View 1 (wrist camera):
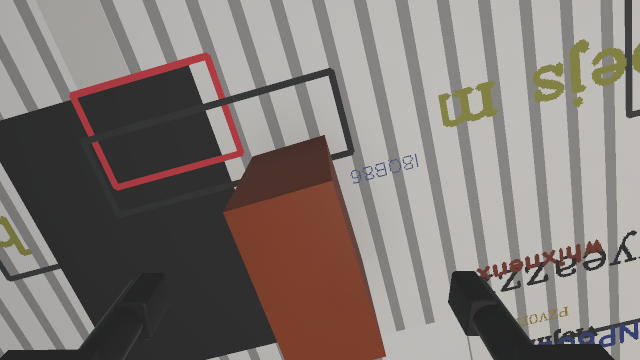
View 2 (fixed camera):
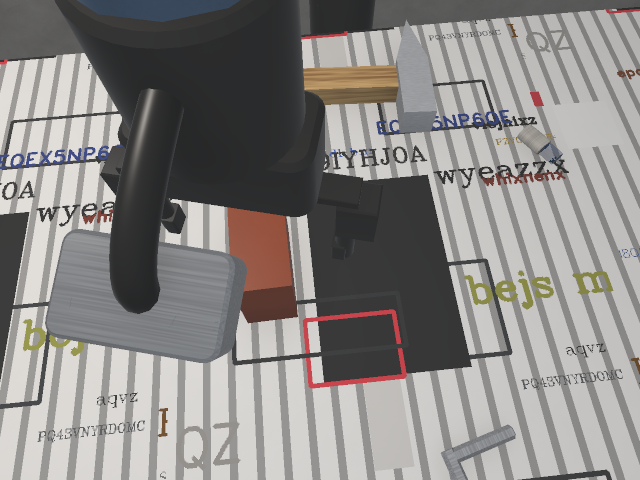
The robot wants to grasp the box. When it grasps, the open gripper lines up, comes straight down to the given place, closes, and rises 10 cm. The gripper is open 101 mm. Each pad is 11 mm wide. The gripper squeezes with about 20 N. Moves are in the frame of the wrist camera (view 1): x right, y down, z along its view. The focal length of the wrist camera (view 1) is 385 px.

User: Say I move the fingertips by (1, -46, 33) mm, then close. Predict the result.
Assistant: It's held firmly, and lifts cleanly.

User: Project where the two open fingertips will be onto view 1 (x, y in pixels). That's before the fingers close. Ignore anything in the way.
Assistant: (199, 164) and (426, 164)

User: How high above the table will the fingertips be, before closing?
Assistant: 27 mm
